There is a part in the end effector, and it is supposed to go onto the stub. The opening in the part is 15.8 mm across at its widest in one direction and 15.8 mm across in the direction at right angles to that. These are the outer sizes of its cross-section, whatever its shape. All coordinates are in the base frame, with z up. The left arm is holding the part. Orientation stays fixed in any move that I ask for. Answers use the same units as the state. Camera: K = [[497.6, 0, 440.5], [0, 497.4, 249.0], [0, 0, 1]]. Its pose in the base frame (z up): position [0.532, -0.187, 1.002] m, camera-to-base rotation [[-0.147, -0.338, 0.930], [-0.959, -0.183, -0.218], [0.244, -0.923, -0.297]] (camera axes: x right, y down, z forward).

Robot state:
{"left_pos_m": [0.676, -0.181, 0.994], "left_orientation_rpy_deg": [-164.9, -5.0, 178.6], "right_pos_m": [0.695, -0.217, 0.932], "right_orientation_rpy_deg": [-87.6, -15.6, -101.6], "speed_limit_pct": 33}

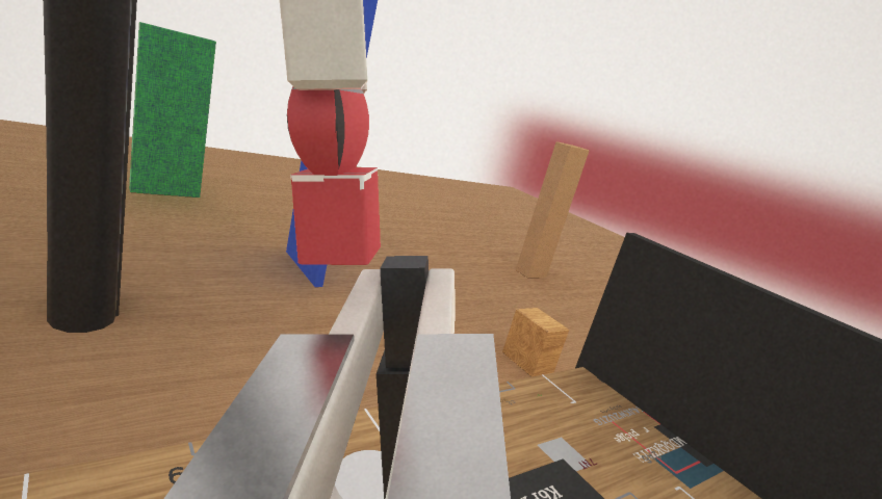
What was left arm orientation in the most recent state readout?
[-164.9, -5.0, 178.6]

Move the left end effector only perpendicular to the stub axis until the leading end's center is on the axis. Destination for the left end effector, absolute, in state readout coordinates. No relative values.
[0.693, -0.200, 0.998]

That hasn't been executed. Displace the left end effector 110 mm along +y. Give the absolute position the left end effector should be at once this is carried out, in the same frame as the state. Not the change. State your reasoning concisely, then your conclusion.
Now at [0.676, -0.181, 0.994]
Move by [0.000, 0.110, 0.000]
x: 0.676 + 0.000 = 0.676
y: -0.181 + 0.110 = -0.071
z: 0.994 + 0.000 = 0.994
Answer: [0.676, -0.071, 0.994]
